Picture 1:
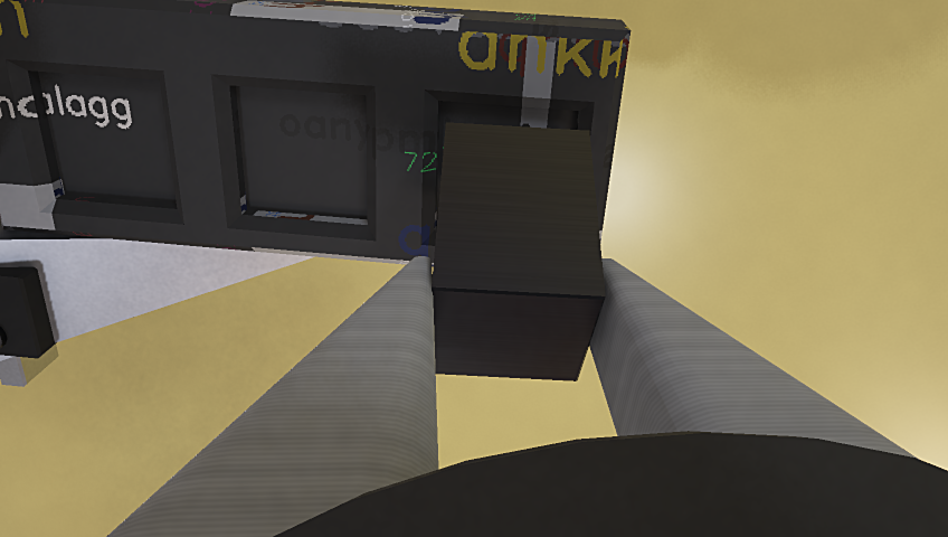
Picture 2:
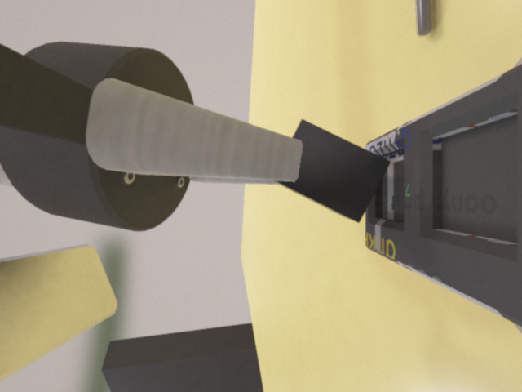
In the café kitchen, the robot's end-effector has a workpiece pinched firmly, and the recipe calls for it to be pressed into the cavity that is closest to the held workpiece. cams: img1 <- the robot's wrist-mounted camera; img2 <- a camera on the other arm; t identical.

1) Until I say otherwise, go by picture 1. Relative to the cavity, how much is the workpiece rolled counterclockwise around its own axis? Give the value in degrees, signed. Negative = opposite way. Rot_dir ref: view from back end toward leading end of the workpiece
-1.3

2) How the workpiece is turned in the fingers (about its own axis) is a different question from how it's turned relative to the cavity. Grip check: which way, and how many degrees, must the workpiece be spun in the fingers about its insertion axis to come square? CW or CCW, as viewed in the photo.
CW 1.8°

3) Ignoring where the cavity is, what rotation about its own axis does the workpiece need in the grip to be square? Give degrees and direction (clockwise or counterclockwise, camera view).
1.8° clockwise

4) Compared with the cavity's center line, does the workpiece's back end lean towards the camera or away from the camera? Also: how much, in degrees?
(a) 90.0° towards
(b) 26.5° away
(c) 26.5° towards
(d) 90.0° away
b

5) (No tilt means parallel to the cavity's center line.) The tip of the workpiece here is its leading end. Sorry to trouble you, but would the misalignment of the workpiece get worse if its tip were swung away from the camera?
No

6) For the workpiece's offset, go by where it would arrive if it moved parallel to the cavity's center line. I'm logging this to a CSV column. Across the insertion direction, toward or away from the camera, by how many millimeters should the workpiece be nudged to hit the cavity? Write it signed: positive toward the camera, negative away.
-2.2
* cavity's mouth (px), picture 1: (502, 177)
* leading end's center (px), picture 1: (511, 176)
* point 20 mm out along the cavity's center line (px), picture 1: (495, 222)
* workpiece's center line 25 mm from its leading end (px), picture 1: (511, 309)
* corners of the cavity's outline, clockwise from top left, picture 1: (436, 103), (580, 113), (564, 246), (432, 235)
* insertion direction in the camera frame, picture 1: [0.09, -0.43, 0.90]
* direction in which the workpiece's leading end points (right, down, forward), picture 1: [0.03, -0.79, 0.61]
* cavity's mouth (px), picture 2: (383, 186)
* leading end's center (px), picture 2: (365, 192)
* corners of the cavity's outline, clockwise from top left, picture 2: (369, 157), (400, 146), (400, 224), (369, 217)
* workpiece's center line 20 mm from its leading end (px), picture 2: (311, 166)
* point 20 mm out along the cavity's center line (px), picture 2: (323, 186)
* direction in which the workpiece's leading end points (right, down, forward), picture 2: [0.89, 0.45, -0.07]
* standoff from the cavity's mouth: 5.4 mm
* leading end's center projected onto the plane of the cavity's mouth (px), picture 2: (381, 192)
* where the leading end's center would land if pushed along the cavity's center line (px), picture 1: (512, 165)

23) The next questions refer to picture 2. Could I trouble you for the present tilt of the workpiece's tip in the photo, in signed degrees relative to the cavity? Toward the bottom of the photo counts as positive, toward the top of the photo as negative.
+26.7°

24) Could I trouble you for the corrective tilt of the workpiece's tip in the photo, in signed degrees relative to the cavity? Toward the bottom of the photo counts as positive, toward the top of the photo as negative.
-26.7°

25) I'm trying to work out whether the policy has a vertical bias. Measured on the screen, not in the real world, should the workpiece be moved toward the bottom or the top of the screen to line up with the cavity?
Top

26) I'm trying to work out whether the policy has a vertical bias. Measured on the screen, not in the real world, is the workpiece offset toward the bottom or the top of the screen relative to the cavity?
Bottom
